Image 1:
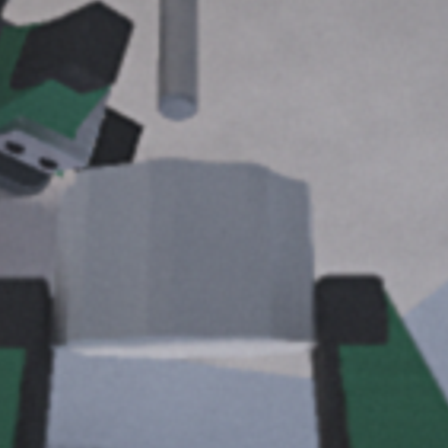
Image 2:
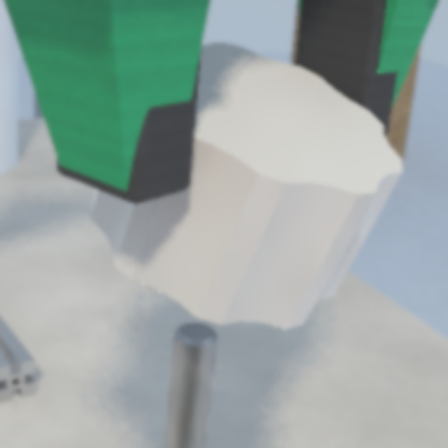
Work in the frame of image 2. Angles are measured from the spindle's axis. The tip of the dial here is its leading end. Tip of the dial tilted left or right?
Left
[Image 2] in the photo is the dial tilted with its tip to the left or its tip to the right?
left
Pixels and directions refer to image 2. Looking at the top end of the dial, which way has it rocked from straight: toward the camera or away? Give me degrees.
Toward the camera, 12°
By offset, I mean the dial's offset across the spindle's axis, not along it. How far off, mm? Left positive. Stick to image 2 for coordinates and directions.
-1.5 mm
